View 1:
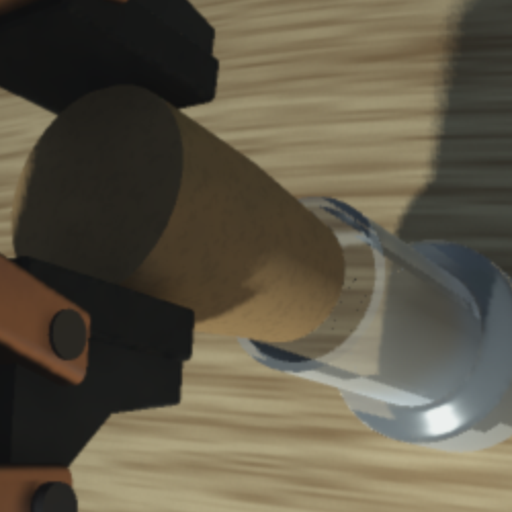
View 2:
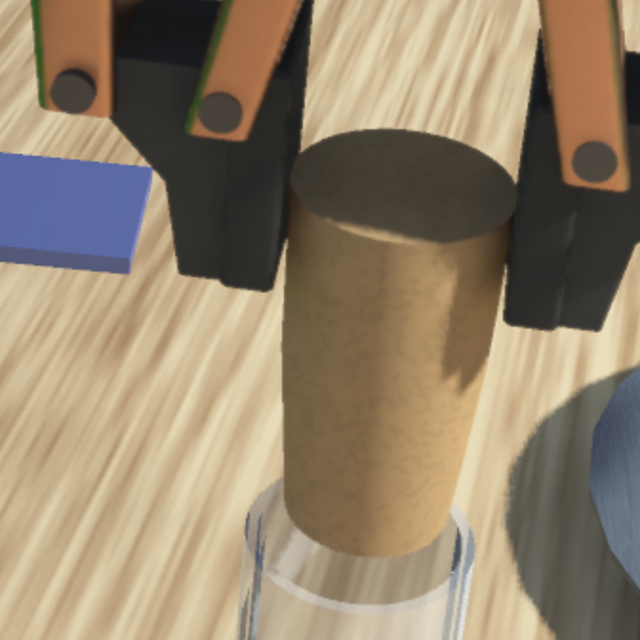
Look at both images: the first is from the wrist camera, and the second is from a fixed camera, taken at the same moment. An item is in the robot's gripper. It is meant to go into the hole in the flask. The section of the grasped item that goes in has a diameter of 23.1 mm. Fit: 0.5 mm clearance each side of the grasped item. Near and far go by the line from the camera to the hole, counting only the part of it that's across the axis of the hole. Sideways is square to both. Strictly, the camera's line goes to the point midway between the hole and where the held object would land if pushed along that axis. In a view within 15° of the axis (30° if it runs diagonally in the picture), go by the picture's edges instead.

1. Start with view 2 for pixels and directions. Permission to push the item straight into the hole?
Yes. It's lined up and straight, so slide it straight in.
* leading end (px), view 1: (285, 277)
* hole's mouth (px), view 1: (302, 282)
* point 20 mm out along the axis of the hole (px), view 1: (228, 249)
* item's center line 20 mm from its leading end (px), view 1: (208, 242)
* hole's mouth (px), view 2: (360, 535)
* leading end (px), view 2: (366, 503)
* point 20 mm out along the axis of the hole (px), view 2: (376, 395)
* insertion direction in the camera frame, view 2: [-0.08, 0.89, 0.45]
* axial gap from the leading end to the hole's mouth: 4.8 mm
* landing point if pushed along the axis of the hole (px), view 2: (362, 535)
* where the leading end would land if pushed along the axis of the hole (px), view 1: (301, 284)
